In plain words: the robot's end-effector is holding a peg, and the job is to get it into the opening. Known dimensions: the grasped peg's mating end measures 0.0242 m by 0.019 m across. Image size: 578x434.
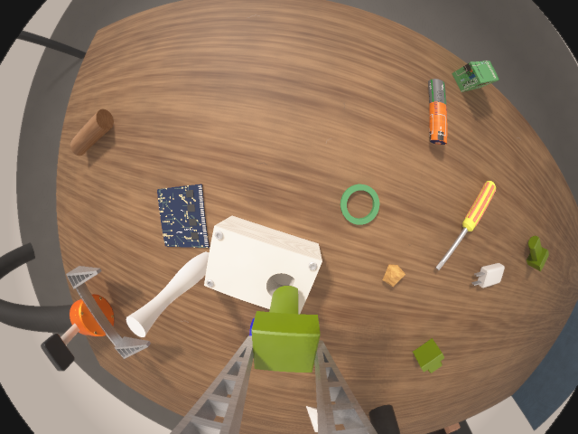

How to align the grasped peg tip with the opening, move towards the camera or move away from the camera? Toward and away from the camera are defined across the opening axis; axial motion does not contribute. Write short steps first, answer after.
Tip at [288, 298], opening at [282, 287]
Gap along the axis ≈ 5.5 mm
Pushed straight in, it lands at [288, 294]
Its miss has a component of 5.8 px away from the camera
Scale that way ≈ 1.07 px/mm
Offset = 5.8 / 1.07 = 5.4 mm
Answer: towards
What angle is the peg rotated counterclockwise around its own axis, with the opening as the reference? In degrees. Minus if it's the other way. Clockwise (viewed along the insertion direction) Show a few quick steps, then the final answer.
Across its tip, its midline runs from [277, 297] to [299, 298]
Matched to the opening, that would run from [277, 295] to [298, 300]
So it's rolled about 14° counterclockwise
Answer: 14
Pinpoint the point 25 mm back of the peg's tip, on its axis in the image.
[286, 319]
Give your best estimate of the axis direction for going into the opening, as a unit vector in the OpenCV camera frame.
[0.06, -0.23, 0.97]
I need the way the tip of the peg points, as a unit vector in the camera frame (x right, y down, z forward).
[0.03, -0.24, 0.97]
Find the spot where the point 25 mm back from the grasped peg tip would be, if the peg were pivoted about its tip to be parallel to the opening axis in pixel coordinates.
[285, 318]
